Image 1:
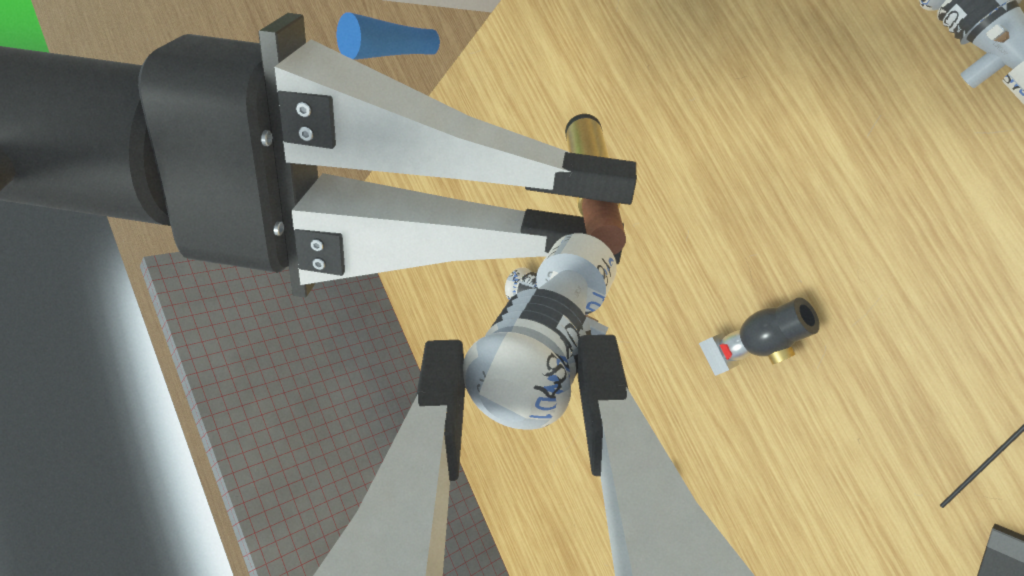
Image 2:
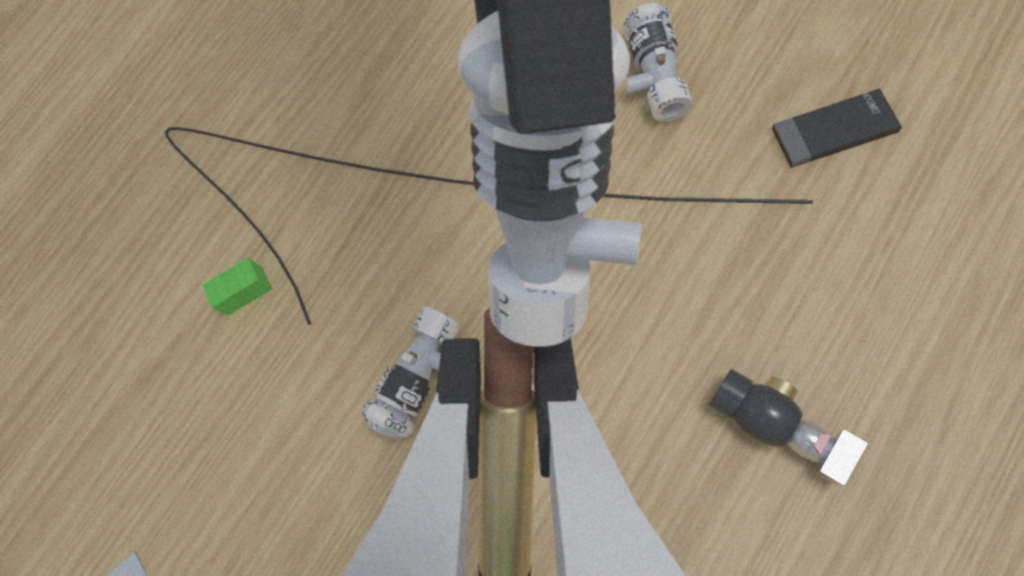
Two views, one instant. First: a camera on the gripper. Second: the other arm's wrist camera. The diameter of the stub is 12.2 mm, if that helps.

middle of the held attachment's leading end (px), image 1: (583, 263)
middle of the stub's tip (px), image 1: (607, 241)
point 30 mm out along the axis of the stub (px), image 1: (619, 299)
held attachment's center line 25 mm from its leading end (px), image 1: (559, 305)
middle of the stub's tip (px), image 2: (509, 314)
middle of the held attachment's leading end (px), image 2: (538, 310)
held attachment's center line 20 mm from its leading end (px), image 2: (539, 244)
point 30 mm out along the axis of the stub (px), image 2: (511, 193)
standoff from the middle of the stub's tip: 4 mm
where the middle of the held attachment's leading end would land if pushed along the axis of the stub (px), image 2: (537, 327)
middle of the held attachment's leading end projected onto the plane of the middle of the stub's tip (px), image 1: (581, 256)

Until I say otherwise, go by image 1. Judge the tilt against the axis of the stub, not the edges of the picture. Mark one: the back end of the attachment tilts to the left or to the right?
left

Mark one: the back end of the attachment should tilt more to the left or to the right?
right

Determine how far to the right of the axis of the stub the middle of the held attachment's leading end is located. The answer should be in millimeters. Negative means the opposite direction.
-9

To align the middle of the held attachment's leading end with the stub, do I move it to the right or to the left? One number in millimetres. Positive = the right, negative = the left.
9

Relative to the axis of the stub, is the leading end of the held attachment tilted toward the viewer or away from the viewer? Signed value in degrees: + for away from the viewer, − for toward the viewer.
9

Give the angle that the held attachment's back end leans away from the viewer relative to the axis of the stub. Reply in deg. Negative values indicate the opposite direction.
-9

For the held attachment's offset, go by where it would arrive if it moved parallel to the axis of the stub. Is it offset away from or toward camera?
Away

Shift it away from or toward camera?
Toward
